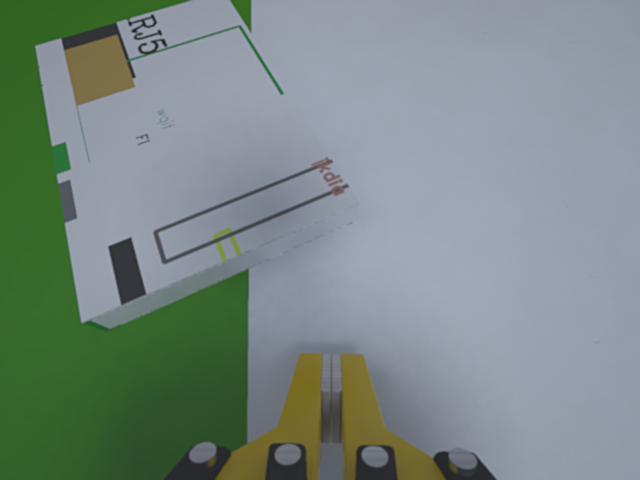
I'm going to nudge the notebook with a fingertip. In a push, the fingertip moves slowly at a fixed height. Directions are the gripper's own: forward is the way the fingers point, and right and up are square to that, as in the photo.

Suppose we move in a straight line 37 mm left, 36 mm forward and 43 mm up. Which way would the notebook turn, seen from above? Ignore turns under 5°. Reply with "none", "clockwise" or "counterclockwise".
none
